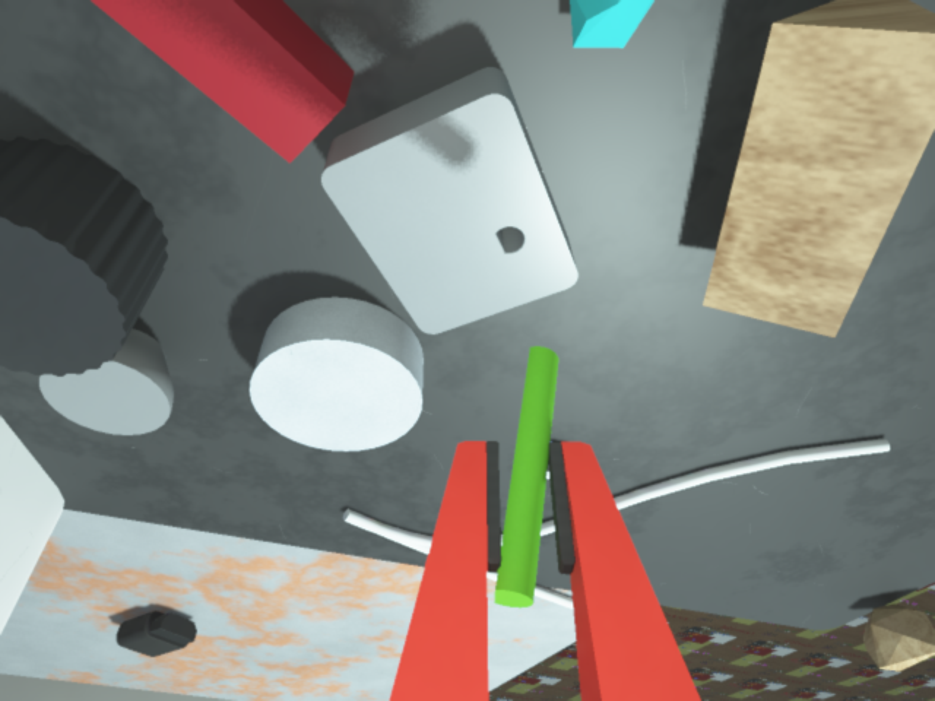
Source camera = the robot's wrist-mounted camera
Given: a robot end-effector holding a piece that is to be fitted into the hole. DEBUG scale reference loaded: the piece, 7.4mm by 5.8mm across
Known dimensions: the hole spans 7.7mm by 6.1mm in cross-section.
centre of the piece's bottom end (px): (539, 358)
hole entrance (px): (508, 240)
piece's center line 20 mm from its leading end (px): (528, 446)
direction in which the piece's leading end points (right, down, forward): [0.17, -0.76, 0.62]
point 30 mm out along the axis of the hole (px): (520, 323)
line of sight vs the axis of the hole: 35°
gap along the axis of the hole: 39.9 mm
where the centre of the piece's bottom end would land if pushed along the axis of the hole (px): (520, 242)

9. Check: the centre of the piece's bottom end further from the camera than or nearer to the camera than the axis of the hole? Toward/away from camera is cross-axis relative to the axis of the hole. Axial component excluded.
further

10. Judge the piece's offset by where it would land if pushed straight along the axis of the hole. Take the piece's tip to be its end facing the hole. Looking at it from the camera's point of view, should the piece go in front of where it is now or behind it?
front

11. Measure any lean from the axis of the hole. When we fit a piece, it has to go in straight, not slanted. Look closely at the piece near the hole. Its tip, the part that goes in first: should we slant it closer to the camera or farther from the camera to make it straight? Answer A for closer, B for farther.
B

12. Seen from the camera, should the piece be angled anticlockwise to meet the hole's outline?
Yes

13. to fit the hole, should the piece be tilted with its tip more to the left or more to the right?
left

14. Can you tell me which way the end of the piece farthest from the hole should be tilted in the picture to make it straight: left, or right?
Right
